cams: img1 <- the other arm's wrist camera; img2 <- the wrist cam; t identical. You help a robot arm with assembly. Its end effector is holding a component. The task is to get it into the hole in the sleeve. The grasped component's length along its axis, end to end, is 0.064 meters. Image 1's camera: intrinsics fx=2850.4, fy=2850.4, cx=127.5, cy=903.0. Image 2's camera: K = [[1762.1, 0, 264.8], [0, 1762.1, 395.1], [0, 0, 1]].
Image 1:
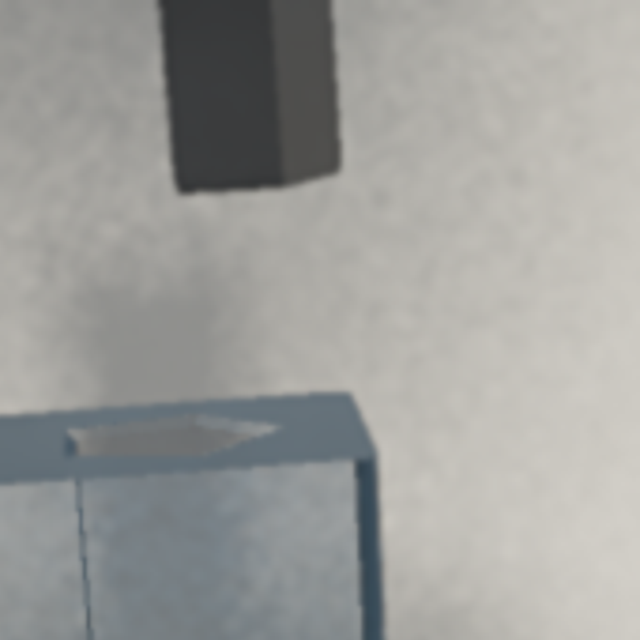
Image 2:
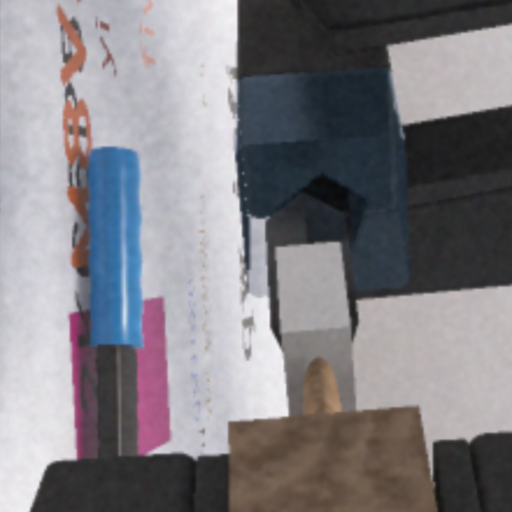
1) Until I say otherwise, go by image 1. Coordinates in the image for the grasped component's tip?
[249, 182]

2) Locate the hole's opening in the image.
[163, 436]

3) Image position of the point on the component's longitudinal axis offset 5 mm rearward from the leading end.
[238, 31]

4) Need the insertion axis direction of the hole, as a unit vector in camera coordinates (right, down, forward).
[0.07, 0.94, 0.33]

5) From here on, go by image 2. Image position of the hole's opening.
[324, 218]

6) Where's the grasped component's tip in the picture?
[305, 227]

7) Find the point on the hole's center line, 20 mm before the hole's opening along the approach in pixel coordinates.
[334, 344]

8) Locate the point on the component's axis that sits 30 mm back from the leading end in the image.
[326, 455]

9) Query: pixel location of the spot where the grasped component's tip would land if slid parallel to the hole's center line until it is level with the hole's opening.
[302, 180]

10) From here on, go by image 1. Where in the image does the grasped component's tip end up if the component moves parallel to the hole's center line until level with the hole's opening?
[262, 421]

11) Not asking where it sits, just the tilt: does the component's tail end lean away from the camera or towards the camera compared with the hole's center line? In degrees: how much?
towards, 1°

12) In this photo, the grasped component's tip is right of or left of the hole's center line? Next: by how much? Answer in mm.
right, 4 mm

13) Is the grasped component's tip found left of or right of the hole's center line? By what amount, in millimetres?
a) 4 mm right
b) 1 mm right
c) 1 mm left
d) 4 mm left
a

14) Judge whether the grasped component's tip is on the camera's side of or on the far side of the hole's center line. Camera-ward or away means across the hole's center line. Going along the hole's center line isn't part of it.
far side

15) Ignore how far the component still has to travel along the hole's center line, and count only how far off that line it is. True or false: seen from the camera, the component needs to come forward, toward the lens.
True
